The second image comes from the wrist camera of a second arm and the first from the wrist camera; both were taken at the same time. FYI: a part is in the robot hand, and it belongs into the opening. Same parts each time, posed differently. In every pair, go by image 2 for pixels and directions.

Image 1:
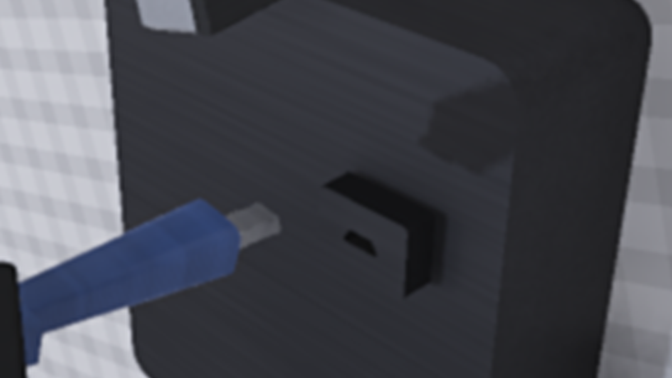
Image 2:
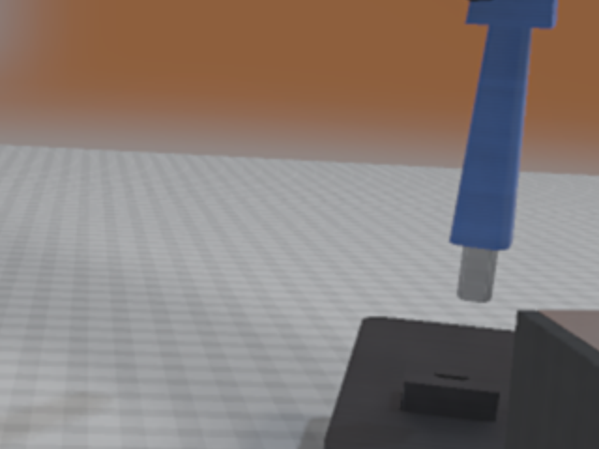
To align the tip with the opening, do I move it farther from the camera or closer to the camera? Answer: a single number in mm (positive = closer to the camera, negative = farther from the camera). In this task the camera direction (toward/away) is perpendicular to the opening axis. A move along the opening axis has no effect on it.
-10.4

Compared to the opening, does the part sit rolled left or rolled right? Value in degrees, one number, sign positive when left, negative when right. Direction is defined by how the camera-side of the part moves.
10

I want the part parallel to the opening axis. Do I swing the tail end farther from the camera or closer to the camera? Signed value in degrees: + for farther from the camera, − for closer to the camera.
8

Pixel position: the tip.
[472, 300]

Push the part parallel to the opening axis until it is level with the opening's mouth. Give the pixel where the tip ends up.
[459, 397]

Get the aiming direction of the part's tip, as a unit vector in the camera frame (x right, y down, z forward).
[-0.02, 0.90, 0.43]

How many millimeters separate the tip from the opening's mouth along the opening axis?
14.4 mm

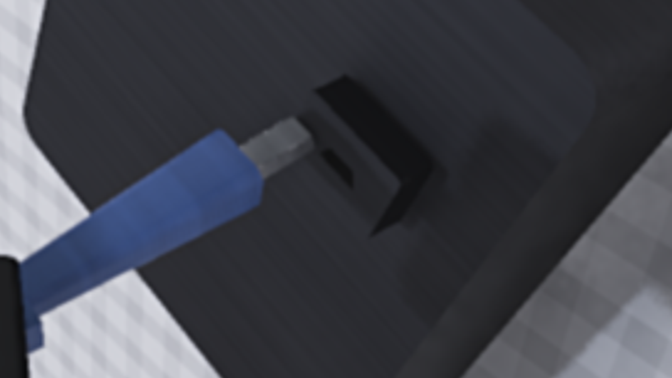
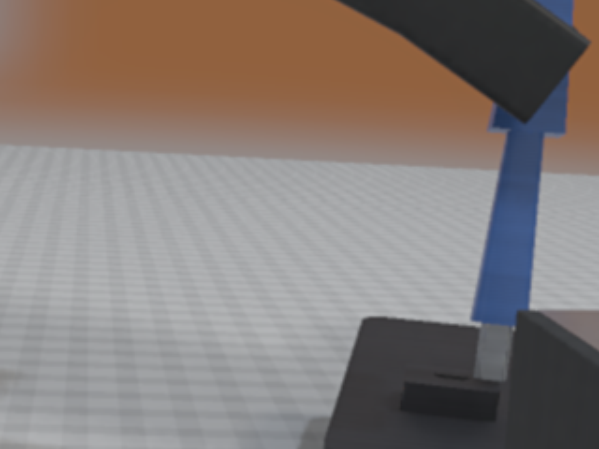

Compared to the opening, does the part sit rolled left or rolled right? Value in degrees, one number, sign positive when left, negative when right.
-4

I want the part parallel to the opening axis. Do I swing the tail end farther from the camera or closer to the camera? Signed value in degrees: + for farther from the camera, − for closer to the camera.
-10

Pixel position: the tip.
[490, 379]

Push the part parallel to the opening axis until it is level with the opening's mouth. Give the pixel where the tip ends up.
[490, 381]

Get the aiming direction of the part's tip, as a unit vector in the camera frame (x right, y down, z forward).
[-0.10, 0.98, 0.15]

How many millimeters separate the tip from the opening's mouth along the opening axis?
0.3 mm

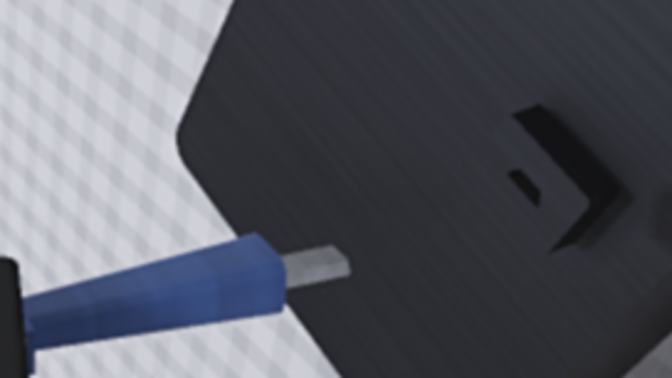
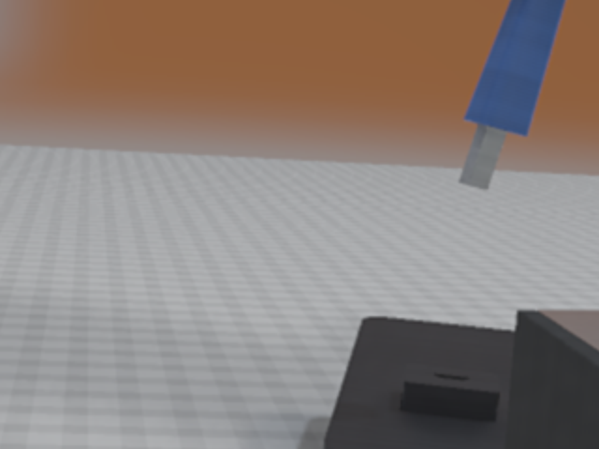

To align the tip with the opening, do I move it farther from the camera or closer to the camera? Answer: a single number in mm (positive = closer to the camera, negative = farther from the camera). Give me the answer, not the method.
-1.2

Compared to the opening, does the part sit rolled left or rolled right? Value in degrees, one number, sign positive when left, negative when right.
-27

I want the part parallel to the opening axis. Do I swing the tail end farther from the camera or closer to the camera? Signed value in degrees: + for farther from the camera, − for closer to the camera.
-5

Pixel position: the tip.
[475, 187]

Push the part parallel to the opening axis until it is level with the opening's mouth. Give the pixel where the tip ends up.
[448, 379]

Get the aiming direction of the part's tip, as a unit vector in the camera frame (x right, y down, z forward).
[-0.26, 0.93, 0.27]

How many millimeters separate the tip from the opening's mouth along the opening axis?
29.1 mm

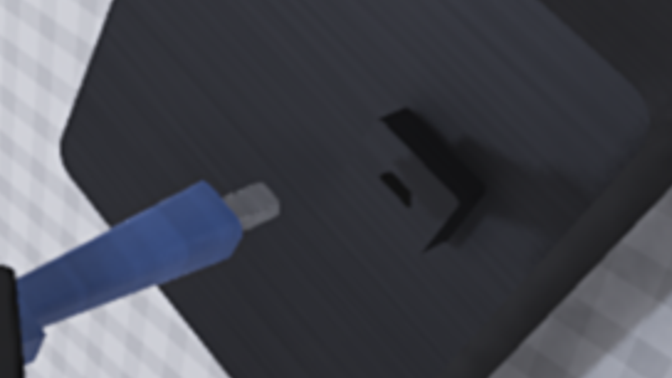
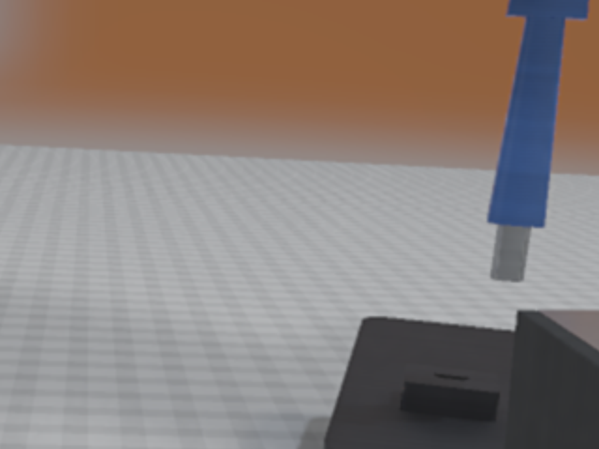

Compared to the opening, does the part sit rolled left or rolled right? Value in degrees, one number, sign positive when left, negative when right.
0

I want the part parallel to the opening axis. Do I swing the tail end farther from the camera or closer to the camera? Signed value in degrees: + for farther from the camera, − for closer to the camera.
0

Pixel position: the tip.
[506, 280]

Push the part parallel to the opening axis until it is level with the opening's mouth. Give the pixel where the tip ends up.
[491, 381]

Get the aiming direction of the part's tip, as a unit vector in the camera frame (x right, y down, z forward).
[-0.05, 0.95, 0.31]

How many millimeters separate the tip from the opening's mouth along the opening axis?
15.7 mm
